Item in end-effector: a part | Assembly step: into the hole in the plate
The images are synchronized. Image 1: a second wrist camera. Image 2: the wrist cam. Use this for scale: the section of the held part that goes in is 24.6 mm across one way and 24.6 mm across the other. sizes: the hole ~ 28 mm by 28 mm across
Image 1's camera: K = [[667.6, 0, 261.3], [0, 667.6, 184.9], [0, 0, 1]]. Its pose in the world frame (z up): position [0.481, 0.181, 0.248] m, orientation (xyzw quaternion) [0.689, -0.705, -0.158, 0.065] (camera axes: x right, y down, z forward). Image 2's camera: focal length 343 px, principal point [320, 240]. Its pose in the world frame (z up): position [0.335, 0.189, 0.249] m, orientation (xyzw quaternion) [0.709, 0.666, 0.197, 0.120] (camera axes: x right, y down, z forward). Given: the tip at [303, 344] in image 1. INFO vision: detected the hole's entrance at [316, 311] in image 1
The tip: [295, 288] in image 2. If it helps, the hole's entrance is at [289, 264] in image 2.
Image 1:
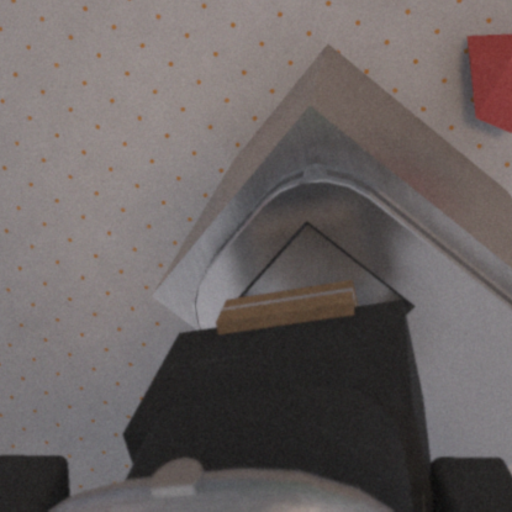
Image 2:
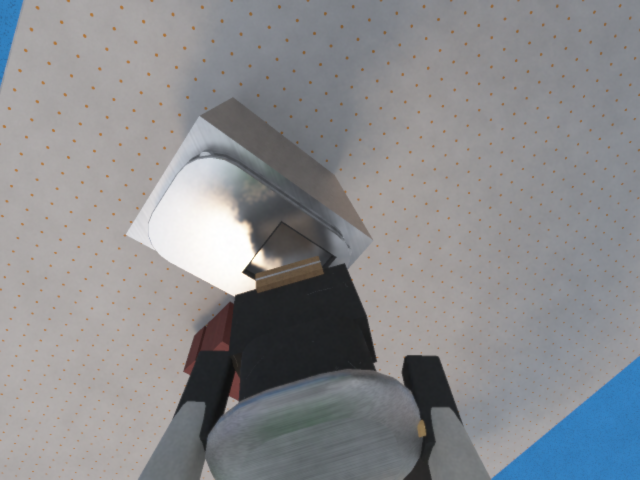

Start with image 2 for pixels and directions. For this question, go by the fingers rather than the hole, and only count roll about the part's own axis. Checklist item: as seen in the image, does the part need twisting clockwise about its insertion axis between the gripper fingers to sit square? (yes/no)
Yes
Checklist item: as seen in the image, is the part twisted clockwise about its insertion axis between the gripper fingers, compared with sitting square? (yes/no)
No
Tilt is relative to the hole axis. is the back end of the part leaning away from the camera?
yes
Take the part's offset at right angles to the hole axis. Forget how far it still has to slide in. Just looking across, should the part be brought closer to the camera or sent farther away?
closer
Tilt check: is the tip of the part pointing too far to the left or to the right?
left
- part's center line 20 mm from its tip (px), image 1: [291, 405]
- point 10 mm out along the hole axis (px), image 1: [314, 335]
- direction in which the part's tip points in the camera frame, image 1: [0.16, -0.29, 0.94]
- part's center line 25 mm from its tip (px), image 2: [302, 331]
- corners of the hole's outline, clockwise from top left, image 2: [281, 223], [333, 257], [295, 301], [244, 272]
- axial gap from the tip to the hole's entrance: 16.2 mm
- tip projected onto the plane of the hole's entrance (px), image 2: [293, 267]
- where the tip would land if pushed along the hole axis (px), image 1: [308, 304]
